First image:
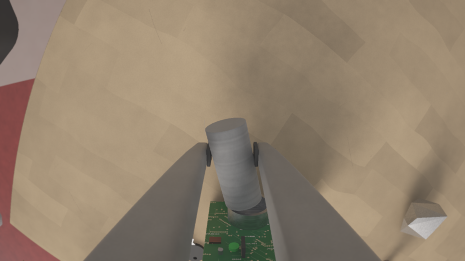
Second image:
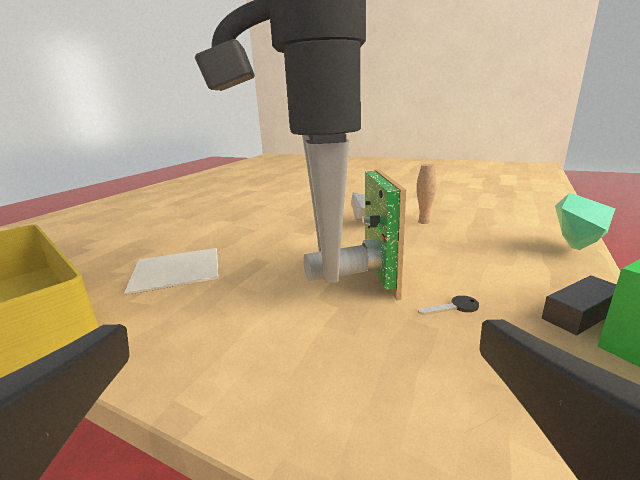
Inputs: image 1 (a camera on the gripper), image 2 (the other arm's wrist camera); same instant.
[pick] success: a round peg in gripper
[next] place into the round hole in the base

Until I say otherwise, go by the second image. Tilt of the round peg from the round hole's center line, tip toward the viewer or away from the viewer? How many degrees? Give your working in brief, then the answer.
If it were straight, the round peg would be seen about 79° from end-on
It's seen about 68° from end-on
Its tail end leans 79 - 68 = 11° toward the viewer, so its tip points away from the viewer
Answer: Away, 11°
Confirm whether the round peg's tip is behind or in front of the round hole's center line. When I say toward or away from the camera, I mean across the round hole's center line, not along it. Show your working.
The second image: tip at [362, 258], round hole at [364, 255]
The first image: tip at [243, 199], round hole at [249, 203]
Let g be the gap along the axis, d the offset away from the second image's camera, and s the offset downward in the second image
s ≈ 2.1 mm
In the second image it looks 2.1 mm out along the axis: 0.98 g + 0.19 d = 2.1
In the first image it looks -4.3 mm across the axis (right is positive): 0.87 d - 0.5 s = -4.3
Solving: g = 2.9 mm, d = -3.7 mm
Answer: In front
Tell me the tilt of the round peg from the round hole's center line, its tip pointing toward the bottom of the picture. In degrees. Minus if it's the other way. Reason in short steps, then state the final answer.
Tip at [362, 258]
50 mm back along its center line: [313, 266]
If it were straight, that would be at [311, 262]
The difference has a component of 4.1 px toward the bottom of the picture
At about 1.07 px/mm, that's 4.1 / 1.07 = 3.8 mm
Its tail end leans asin(3.8 / 50) = 4° that way, so its tip points toward the top of the picture
Answer: -4
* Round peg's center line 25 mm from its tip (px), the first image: [235, 168]
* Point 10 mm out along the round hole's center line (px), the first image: [249, 191]
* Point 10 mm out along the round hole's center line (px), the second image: [354, 256]
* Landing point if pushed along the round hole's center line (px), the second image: [365, 258]
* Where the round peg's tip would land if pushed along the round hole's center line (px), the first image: [243, 203]
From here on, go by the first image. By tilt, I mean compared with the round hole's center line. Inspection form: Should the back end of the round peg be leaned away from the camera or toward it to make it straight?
The back end should be leaned 2° away from the camera.
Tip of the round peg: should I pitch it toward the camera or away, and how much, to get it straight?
Toward, 2°
